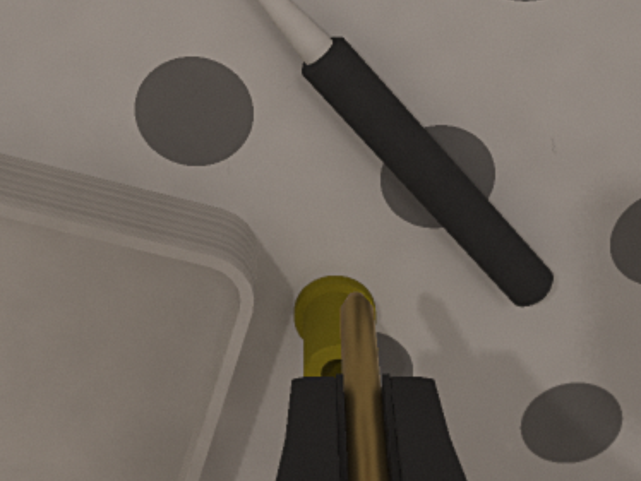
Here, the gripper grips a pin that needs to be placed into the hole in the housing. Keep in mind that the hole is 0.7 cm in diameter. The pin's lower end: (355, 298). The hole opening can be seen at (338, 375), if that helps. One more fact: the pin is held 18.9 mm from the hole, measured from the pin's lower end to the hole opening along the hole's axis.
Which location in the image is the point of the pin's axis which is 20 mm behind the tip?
(362, 390)
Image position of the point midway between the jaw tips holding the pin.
(362, 393)
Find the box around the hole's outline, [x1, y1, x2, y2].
[320, 360, 356, 389]
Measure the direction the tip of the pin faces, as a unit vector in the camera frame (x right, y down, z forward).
[0.00, -0.46, 0.89]
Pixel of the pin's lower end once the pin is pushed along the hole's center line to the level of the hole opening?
(349, 238)
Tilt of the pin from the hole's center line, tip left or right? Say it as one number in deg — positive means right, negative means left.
+1
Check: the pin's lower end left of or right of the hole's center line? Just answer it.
right
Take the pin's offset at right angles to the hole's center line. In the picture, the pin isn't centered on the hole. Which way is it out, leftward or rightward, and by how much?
Rightward, 4.1 mm
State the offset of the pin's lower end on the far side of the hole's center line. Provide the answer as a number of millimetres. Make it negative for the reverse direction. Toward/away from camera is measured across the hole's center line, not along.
-30.5
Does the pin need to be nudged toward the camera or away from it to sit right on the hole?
Away from it
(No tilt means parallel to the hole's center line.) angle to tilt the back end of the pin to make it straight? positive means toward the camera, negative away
+6°
